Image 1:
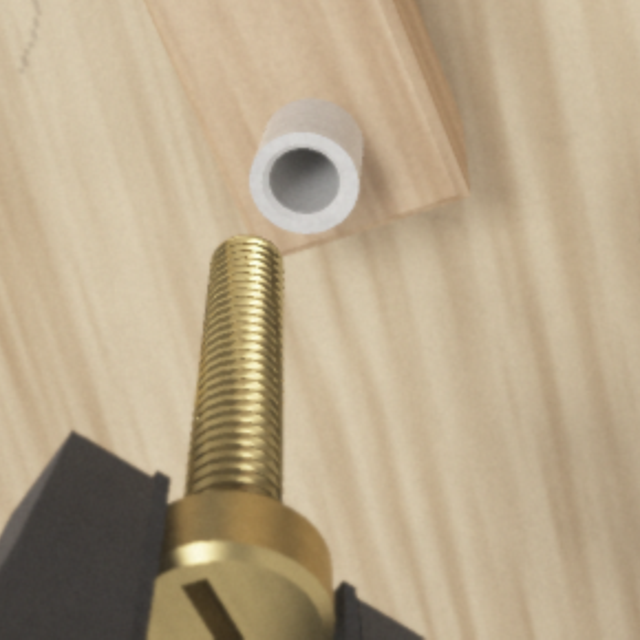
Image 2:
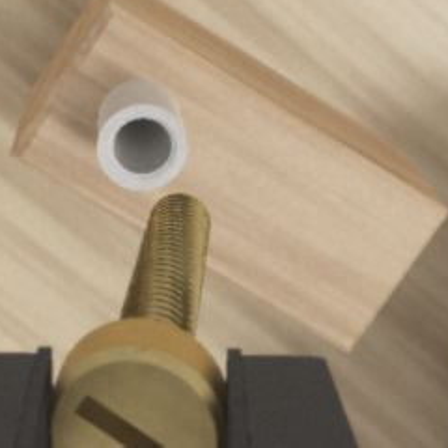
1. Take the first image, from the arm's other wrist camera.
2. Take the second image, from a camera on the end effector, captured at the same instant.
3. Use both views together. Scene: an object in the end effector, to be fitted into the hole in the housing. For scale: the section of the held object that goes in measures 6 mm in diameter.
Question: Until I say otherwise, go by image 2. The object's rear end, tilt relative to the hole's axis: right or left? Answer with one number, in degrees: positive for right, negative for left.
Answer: -9
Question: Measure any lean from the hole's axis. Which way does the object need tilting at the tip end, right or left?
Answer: Left
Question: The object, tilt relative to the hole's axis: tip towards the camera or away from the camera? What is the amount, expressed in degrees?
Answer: away, 3 deg
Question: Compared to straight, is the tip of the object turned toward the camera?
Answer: No
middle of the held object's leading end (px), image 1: (247, 264)
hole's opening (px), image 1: (303, 183)
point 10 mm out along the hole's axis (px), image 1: (292, 229)
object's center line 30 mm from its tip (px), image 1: (227, 586)
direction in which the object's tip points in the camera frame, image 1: [0.02, -0.40, 0.92]
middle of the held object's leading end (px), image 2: (180, 220)
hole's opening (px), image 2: (142, 148)
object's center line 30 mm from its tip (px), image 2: (139, 411)
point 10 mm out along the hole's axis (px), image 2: (145, 182)
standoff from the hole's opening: 20 mm
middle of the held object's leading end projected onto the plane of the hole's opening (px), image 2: (168, 145)
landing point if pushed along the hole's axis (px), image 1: (277, 167)
